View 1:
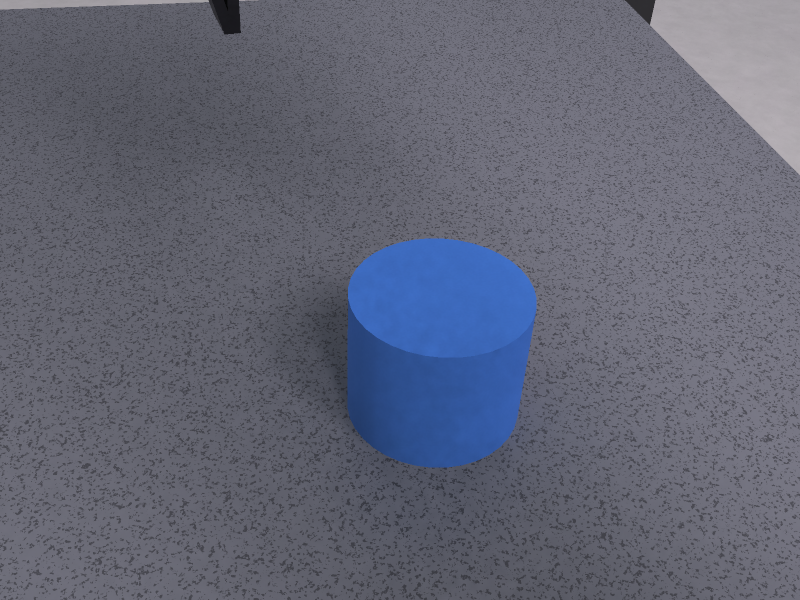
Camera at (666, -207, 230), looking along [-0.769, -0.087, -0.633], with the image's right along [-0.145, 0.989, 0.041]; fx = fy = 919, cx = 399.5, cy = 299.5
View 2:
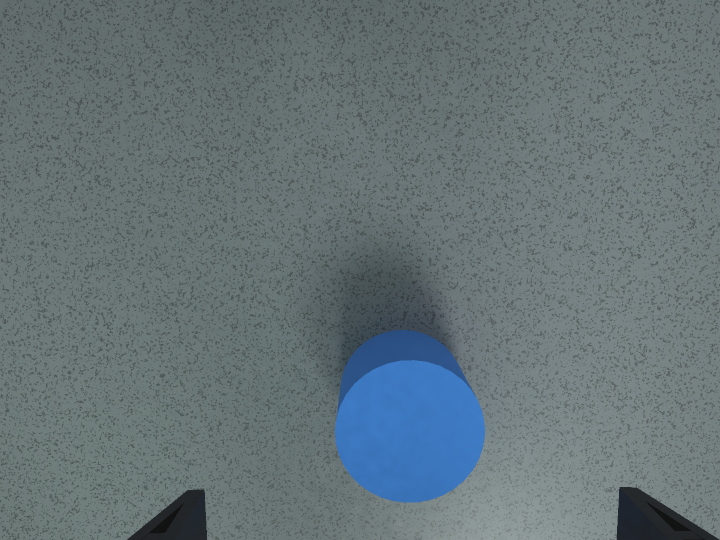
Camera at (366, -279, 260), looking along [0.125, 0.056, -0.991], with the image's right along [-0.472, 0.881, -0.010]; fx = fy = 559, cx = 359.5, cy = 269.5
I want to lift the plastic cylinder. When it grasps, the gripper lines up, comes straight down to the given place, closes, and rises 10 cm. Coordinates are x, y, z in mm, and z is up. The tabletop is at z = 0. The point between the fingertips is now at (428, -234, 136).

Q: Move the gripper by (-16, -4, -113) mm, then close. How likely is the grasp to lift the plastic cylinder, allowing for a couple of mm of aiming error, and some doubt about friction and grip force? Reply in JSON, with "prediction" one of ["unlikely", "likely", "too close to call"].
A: {"prediction": "unlikely"}

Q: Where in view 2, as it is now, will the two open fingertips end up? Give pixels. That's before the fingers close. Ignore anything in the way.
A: (287, 333) and (513, 331)
